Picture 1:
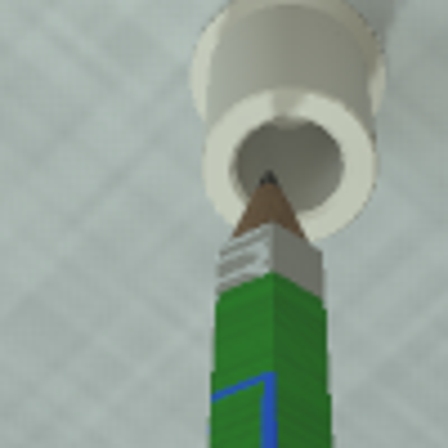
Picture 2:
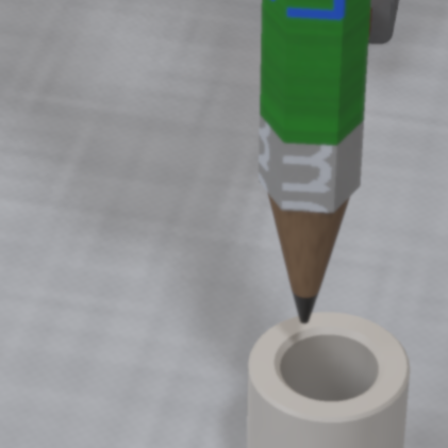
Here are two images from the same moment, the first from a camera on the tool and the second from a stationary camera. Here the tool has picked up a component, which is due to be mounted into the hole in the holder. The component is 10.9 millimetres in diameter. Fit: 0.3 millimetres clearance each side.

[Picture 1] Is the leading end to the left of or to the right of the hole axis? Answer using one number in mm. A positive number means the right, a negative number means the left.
-2.2
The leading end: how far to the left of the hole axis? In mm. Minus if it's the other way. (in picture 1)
2.2
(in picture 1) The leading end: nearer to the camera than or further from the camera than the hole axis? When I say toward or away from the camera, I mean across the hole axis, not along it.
nearer
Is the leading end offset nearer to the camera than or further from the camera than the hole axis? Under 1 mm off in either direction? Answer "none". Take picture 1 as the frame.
nearer
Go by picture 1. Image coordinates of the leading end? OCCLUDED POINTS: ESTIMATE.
[268, 176]
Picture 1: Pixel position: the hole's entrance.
[290, 169]
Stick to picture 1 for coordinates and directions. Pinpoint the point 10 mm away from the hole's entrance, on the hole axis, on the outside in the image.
[291, 215]
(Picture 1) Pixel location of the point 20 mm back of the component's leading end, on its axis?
[268, 275]
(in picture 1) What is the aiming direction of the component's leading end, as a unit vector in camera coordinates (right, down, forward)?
[0.00, -0.48, 0.88]
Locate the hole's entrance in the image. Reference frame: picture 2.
[329, 363]
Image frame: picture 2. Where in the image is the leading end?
[304, 320]
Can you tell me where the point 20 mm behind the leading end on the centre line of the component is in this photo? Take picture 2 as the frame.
[309, 181]
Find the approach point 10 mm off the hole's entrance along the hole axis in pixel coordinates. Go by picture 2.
[332, 297]
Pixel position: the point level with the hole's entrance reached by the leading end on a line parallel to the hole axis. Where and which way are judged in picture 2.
[302, 358]
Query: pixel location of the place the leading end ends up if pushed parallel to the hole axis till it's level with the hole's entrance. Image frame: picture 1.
[268, 150]
